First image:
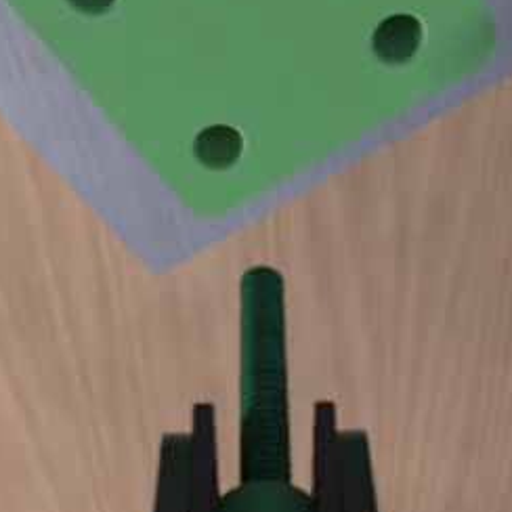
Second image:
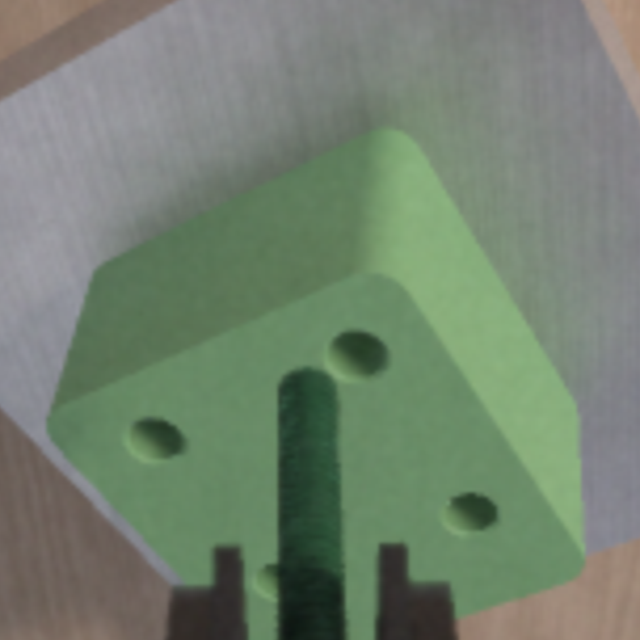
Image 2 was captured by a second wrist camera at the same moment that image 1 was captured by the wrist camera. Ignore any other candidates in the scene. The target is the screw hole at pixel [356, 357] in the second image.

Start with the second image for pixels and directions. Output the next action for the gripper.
Tilt the gripped screw's tail end 6° to the left, pivoting on its leading end. Move the gripped screw 5 mm to the right and 9 mm further from the camera. Then slide it straight in.
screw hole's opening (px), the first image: (219, 147)
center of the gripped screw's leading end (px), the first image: (261, 281)
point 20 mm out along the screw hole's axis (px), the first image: (233, 241)
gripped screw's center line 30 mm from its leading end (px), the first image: (264, 454)
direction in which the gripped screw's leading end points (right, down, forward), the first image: [-0.03, -0.75, 0.66]
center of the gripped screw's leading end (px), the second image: (307, 388)
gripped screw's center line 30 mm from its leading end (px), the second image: (311, 623)
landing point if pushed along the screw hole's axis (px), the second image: (322, 283)
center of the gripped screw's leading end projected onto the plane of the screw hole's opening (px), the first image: (248, 203)
